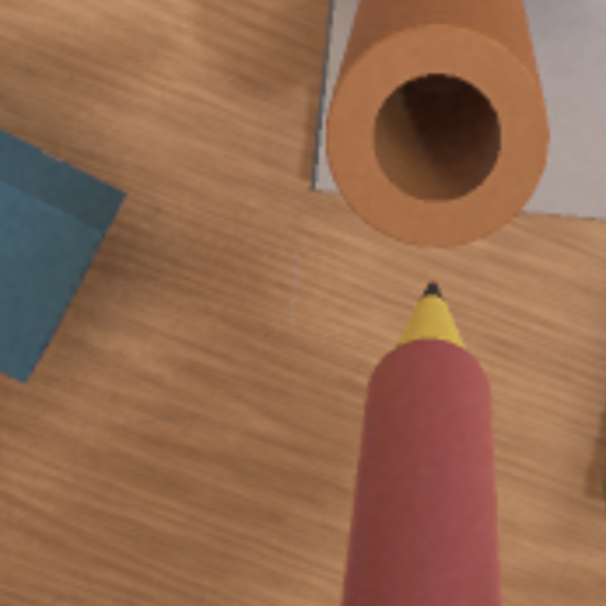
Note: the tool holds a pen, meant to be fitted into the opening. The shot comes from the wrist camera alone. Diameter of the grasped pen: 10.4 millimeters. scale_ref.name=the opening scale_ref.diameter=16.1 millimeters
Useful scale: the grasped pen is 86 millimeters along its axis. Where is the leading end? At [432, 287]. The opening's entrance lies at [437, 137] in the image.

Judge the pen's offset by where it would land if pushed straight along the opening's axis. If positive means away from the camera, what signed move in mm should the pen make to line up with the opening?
-1.9 mm
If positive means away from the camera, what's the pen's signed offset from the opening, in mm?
+1.9 mm
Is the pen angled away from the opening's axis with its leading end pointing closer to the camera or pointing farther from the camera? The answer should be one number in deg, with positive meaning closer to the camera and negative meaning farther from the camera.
0
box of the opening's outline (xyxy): [372, 73, 501, 201]
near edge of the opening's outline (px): [439, 73]
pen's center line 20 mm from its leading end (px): [428, 402]
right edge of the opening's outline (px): [501, 140]
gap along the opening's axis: 35.4 mm
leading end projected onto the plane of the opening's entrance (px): [437, 152]
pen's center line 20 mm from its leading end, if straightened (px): [428, 402]
